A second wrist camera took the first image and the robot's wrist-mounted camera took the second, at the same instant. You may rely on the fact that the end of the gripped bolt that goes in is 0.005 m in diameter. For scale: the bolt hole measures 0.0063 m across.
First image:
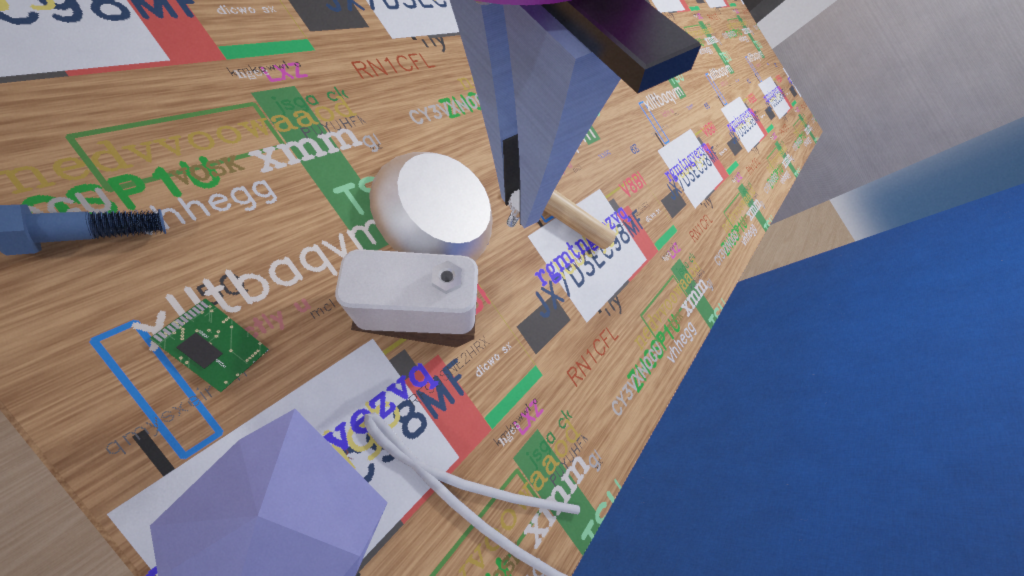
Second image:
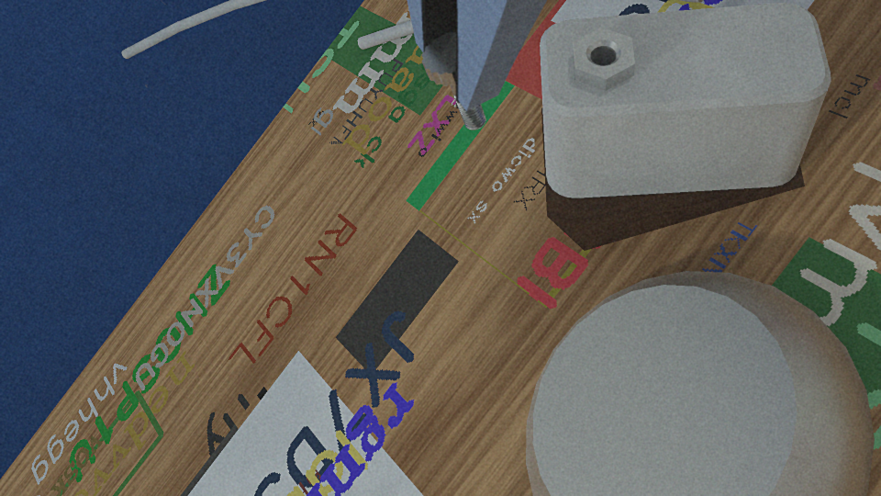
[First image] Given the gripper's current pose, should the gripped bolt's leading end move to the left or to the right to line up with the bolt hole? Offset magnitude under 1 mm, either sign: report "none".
left
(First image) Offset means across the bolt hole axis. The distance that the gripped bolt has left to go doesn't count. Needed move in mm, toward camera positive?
26.9 mm
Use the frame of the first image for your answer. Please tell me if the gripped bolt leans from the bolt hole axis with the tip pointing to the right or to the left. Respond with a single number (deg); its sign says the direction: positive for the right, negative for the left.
-9
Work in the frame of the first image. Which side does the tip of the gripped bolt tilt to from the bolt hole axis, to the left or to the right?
left
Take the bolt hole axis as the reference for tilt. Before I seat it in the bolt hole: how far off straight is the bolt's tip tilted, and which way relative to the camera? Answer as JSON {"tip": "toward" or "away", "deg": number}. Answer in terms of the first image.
{"tip": "away", "deg": 4}
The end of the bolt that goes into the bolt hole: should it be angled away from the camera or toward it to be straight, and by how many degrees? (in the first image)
Toward the camera, 4°
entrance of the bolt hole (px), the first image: [446, 275]
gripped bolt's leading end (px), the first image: [510, 223]
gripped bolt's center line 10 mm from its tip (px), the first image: [516, 213]
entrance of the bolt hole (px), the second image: [603, 52]
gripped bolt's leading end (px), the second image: [475, 122]
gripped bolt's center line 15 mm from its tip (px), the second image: [458, 75]
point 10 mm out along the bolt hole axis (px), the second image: [604, 23]
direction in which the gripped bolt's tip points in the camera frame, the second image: [0.27, 0.54, 0.80]
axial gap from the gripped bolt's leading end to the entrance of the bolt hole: 10.2 mm
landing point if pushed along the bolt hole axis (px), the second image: [479, 148]
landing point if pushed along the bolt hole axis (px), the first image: [508, 233]
